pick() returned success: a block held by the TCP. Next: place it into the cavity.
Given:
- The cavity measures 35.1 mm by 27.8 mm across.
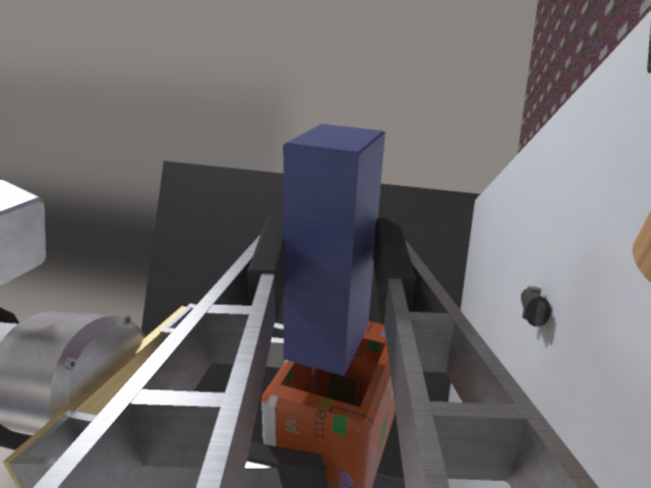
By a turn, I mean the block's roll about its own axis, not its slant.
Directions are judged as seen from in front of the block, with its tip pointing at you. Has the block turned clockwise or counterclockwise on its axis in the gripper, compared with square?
counterclockwise
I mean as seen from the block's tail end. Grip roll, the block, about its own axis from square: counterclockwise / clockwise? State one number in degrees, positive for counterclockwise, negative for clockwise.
-18
